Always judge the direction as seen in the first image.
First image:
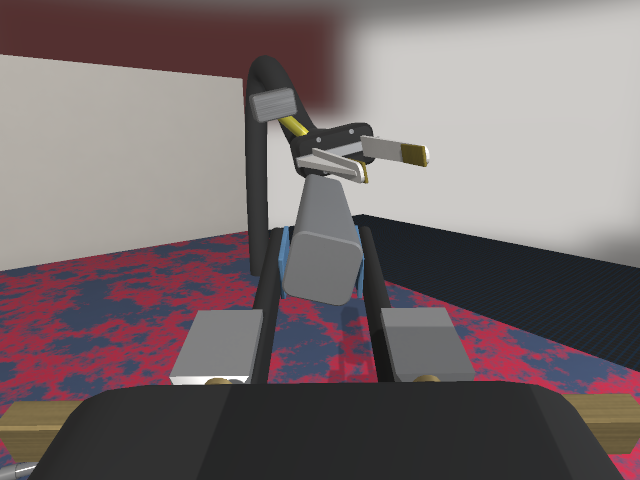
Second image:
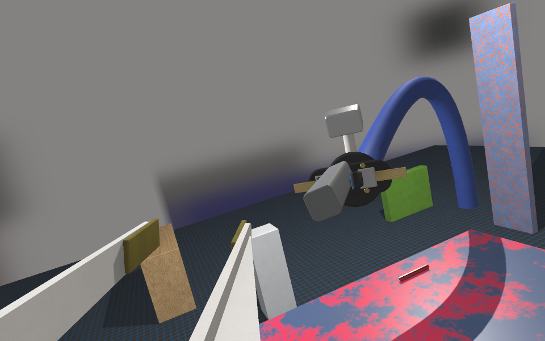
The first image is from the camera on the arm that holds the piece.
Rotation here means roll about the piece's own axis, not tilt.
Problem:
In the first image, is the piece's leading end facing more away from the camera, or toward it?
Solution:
away
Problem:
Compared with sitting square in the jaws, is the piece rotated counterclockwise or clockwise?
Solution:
clockwise
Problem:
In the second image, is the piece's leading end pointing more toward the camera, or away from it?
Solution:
toward
